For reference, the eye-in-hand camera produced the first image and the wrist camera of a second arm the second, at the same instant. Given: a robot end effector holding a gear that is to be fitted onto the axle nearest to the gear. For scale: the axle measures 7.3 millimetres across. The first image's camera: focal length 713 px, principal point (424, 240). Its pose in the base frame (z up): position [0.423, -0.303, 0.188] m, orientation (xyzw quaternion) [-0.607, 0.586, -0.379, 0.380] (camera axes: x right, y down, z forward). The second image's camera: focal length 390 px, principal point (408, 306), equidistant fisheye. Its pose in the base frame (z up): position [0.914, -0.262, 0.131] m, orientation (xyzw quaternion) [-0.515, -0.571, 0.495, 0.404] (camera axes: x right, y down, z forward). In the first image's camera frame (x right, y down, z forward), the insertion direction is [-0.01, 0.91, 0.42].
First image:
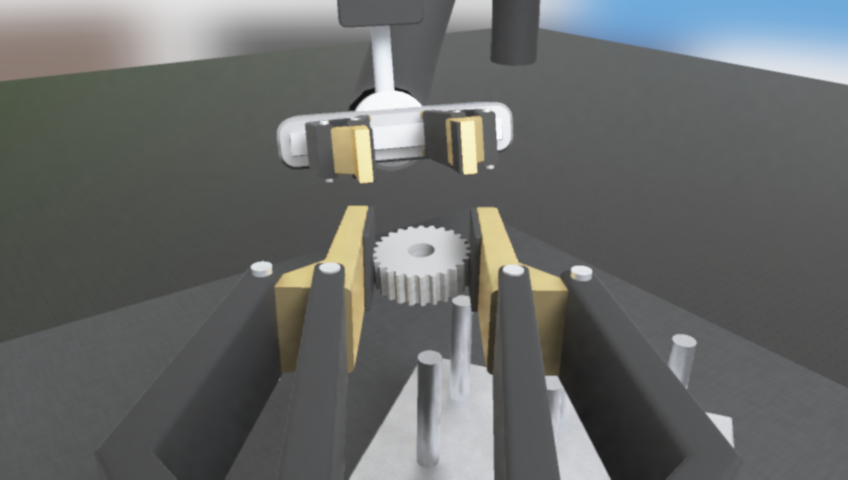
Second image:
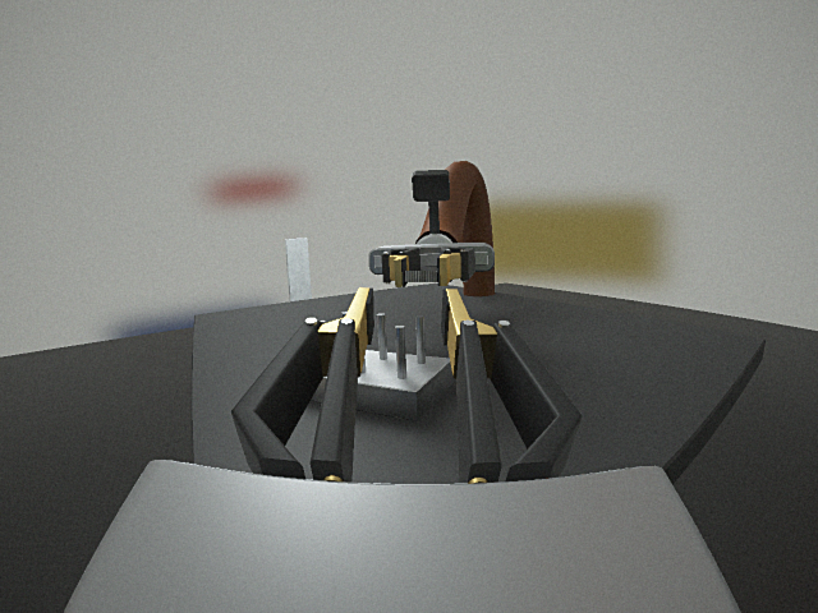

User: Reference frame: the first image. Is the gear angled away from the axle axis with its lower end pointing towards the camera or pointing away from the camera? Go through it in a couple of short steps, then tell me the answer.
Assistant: If it were straight, the gear would be seen about 62° from end-on
It's seen about 56° from end-on
Its top leans 62 - 56 = 6° towards the camera, so its lower end points away from the camera
Final answer: away
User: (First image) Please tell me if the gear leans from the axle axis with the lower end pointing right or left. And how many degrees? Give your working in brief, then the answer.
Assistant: Lower end at (422, 277)
10 mm back along its center line: (421, 247)
If it were straight, that would be at (423, 245)
The difference has a component of 1.9 px left
At about 3.6 px/mm, that's 1.9 / 3.6 = 0.5 mm
Its top leans asin(0.5 / 10) = 3° that way, so its lower end points right
Final answer: 3° right
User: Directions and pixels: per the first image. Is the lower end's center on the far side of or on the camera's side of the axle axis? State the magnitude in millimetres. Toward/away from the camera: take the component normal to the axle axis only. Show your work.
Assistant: The first image: lower end at (422, 277), axle at (429, 357)
The second image: lower end at (421, 281), axle at (419, 316)
Let g be the gap along the axis, d the offset away from the first image's camera, and s the offset to the right in the first image
s ≈ -2.6 mm
In the first image it looks 22.3 mm out along the axis: 0.83 g + 0.56 d = 22.3
In the second image it looks 27.9 mm out along the axis: 0.98 g - 0.21 d + 0.02 s = 27.9
Solving: g = 28.1 mm, d = -1.9 mm
Final answer: 1.9 mm to the camera's side
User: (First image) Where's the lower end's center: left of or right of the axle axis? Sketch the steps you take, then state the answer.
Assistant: Lower end at (422, 277), axle at (429, 357)
Gap along the axis ≈ 28.2 mm
Pushed straight on, it lands at (421, 360)
Its miss has a component of 8.5 px left
Scale that way ≈ 3.31 px/mm
Offset = 8.5 / 3.31 = 2.6 mm
Final answer: left
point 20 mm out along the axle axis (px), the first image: (431, 299)
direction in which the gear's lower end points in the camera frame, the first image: [0.04, 0.86, 0.51]
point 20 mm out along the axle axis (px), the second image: (418, 292)
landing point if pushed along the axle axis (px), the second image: (422, 315)
